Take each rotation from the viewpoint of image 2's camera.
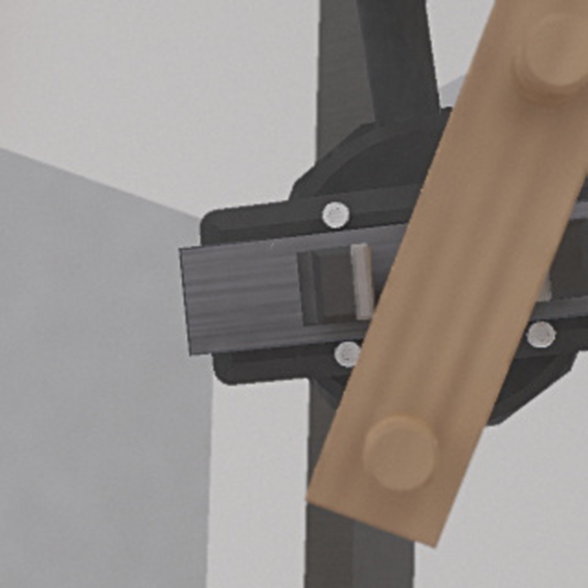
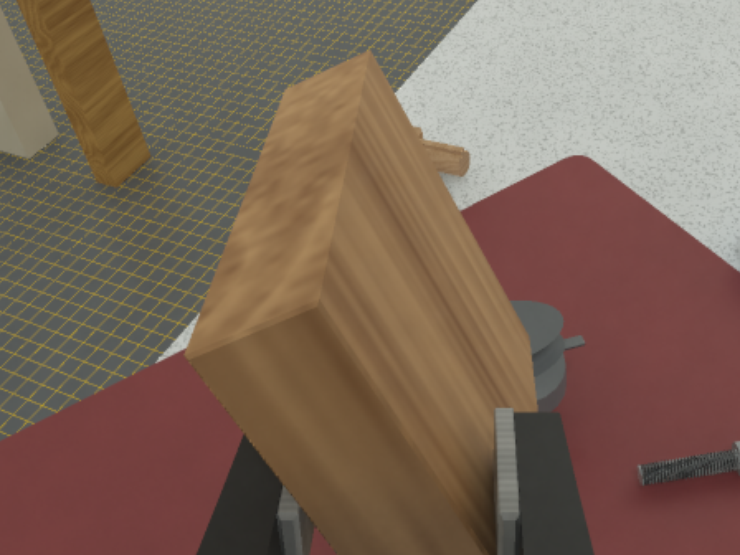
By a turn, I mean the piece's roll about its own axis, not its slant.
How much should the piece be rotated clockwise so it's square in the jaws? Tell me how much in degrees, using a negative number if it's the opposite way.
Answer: 26
